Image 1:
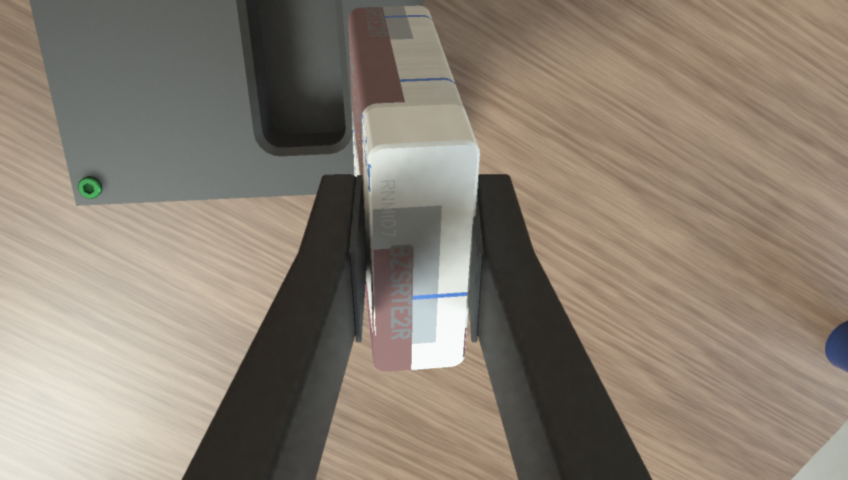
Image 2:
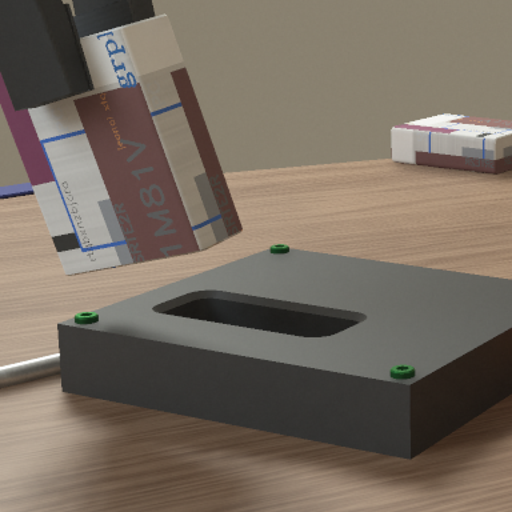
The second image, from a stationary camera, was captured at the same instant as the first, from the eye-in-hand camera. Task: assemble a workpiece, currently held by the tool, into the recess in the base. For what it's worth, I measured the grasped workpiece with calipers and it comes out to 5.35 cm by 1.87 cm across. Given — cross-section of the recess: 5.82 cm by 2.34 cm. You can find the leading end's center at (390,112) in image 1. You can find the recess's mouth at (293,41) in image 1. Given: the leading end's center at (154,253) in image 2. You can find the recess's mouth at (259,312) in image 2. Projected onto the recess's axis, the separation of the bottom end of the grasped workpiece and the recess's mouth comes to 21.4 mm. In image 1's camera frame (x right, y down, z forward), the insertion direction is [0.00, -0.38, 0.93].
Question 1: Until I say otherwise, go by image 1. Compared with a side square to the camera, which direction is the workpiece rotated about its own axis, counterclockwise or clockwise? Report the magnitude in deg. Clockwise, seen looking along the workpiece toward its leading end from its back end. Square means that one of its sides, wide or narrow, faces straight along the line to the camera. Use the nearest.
10 degrees clockwise
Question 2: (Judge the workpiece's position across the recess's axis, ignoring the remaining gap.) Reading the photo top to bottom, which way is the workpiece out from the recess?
Toward the bottom
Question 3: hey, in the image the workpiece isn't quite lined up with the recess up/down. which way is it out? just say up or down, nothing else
down
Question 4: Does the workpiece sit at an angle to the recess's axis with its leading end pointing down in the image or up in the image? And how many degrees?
16 degrees up
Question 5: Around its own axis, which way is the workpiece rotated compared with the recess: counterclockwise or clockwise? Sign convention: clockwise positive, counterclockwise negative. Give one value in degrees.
3
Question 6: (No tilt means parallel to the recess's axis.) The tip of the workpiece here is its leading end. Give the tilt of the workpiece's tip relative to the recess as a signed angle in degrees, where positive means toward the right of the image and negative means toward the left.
-7°
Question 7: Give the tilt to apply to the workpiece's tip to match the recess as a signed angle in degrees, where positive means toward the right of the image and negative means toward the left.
+7°
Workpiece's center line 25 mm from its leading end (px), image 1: (400,166)
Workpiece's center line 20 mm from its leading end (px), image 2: (128,185)
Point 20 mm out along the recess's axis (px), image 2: (256,246)
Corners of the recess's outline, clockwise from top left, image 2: (151,309), (203,290), (366,315), (320,337)
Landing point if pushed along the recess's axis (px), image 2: (157,328)
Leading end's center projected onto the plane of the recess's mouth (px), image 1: (392,95)
